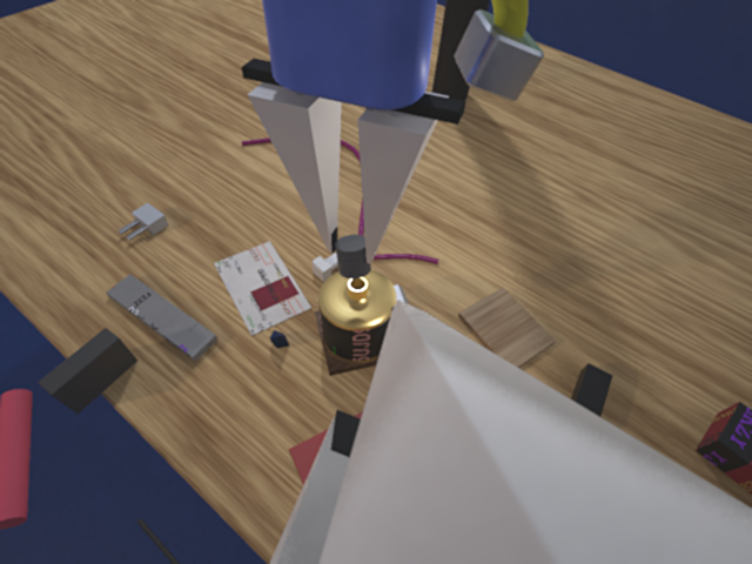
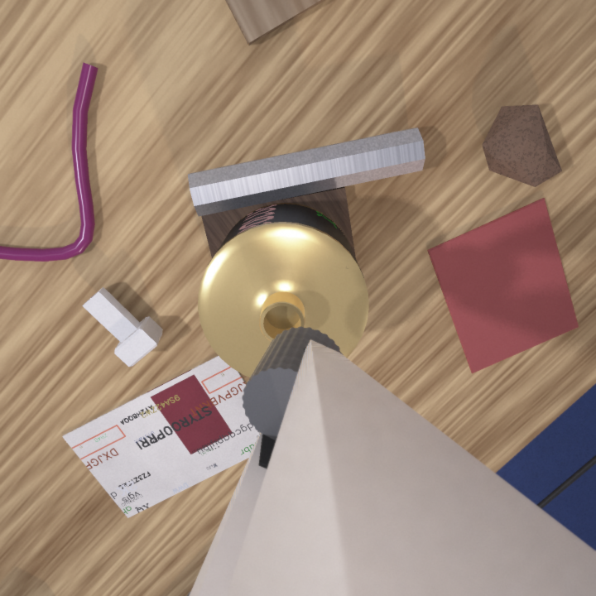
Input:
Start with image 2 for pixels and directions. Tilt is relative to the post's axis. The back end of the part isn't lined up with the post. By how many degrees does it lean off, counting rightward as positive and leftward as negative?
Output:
-13°
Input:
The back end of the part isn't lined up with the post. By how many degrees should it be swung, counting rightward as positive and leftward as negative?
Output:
+13°
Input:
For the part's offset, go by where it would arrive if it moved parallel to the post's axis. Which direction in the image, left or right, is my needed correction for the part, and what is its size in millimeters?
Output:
Left, 7.0 mm
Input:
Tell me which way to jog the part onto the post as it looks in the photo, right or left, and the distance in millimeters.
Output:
Left, 7.0 millimeters
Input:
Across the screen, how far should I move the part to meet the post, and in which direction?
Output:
7.0 mm to the left
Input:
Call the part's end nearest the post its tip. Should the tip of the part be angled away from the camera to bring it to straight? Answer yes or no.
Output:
yes
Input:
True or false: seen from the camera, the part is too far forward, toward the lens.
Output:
False
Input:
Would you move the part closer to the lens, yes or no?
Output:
Yes
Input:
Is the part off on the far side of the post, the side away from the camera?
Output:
Yes
